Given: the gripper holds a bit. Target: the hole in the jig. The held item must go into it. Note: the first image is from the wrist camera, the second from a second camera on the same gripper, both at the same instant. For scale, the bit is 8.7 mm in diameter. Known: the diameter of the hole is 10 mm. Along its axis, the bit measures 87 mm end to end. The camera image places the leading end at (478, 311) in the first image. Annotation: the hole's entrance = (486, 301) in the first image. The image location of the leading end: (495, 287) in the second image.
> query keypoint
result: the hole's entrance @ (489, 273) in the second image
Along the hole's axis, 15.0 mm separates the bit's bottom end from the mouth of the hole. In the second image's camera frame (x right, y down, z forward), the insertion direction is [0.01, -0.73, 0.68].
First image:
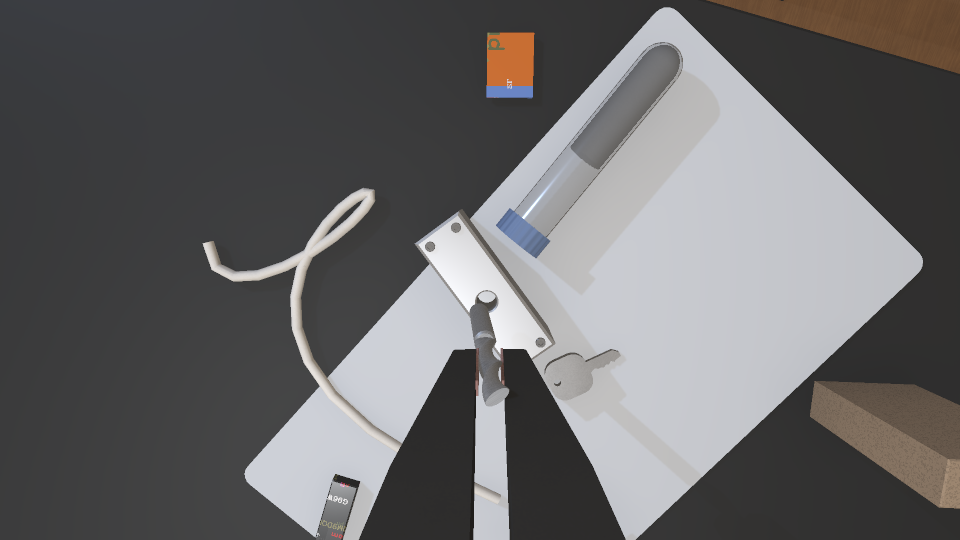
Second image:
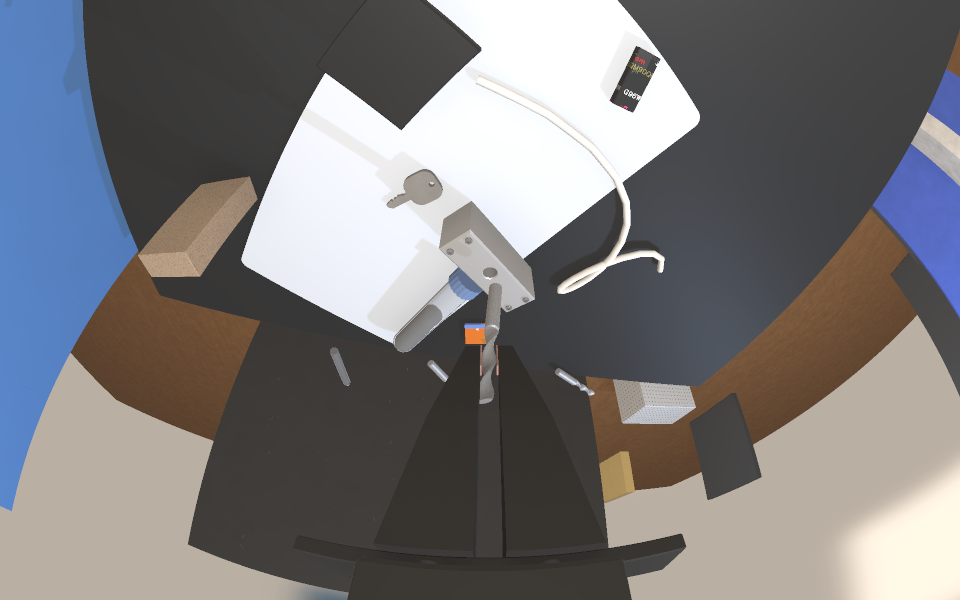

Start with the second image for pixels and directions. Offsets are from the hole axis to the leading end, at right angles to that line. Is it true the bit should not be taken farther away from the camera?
No

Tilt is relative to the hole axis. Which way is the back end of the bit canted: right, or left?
It's canted left.

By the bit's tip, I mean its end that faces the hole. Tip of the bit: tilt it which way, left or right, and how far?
4° to the left

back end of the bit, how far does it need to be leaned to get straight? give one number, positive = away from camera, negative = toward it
+5°

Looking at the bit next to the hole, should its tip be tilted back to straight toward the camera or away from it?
Its tip should be tilted back toward the camera.

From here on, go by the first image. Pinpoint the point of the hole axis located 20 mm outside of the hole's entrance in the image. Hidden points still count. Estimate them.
(486, 310)

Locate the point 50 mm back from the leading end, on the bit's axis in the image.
(487, 351)

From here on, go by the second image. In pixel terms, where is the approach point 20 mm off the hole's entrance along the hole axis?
(490, 294)

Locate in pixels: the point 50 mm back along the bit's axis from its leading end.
(490, 344)

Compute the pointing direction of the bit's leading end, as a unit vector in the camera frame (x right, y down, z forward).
[0.09, -0.68, 0.73]

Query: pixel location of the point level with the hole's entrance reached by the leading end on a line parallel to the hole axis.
(495, 271)

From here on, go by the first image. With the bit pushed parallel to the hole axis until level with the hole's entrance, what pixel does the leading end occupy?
(479, 304)

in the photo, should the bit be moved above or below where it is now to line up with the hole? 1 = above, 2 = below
1

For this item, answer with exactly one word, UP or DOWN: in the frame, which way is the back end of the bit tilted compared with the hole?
DOWN

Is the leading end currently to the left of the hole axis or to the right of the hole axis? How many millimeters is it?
Left, 3.7 mm

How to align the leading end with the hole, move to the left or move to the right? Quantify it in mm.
Right, 3.7 mm
